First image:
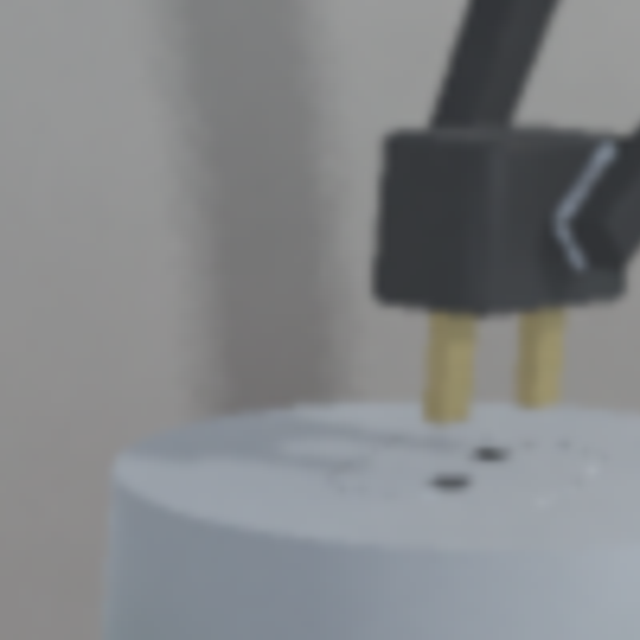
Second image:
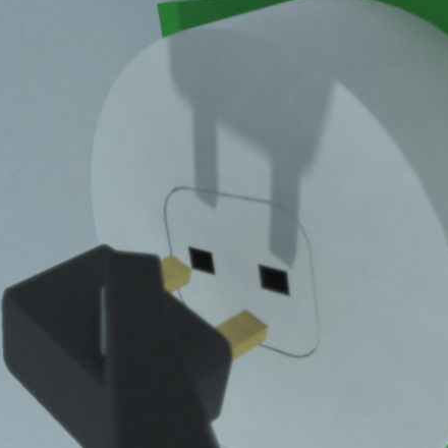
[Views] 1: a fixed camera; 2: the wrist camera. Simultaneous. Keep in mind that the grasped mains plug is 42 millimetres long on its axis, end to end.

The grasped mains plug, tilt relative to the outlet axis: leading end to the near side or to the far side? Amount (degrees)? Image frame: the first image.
Near side, 2°
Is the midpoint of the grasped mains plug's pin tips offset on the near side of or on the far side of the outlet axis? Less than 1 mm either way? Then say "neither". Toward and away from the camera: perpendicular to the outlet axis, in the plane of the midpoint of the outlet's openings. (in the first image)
Far side
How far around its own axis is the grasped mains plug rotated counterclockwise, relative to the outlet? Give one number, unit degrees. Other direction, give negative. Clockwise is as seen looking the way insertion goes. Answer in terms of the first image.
-23
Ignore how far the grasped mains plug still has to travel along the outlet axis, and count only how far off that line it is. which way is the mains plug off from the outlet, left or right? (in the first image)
right
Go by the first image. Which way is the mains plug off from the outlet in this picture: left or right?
right
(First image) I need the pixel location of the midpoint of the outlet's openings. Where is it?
(470, 468)
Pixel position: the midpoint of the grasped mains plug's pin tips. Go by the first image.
(491, 414)
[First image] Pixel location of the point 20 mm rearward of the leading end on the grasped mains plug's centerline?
(501, 280)
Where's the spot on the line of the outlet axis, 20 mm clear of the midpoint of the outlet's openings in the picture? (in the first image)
(479, 334)
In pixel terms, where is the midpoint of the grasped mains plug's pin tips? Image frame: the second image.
(218, 294)
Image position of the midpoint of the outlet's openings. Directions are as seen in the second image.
(235, 269)
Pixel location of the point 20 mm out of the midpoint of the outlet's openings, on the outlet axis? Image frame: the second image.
(167, 305)
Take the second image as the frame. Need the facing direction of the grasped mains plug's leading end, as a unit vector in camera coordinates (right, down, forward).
[0.75, -0.36, 0.56]
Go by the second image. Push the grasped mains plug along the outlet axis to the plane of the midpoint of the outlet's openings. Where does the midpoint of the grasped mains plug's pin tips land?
(243, 280)
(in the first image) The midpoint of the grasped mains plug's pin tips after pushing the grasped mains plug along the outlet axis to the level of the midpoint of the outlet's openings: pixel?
(488, 466)
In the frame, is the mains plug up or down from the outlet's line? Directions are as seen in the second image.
It's down from the line in the frame.
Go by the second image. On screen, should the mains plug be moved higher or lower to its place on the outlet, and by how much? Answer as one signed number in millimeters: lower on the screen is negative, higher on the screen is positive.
+2.9 mm
